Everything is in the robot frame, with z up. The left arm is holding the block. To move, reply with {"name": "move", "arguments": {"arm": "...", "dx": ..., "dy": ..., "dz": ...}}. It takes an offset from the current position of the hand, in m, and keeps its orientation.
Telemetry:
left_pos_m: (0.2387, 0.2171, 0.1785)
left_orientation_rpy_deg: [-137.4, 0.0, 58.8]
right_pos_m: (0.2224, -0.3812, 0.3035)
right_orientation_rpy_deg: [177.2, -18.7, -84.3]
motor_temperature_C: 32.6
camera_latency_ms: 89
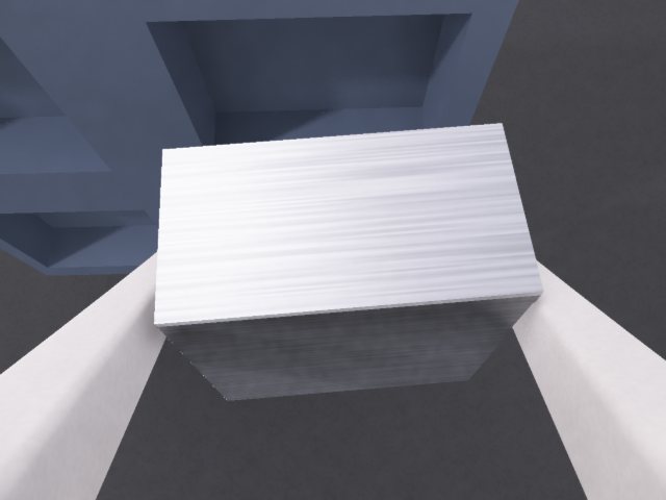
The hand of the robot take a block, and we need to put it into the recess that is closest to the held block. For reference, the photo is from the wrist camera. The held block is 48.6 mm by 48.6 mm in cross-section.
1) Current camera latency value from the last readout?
89 ms
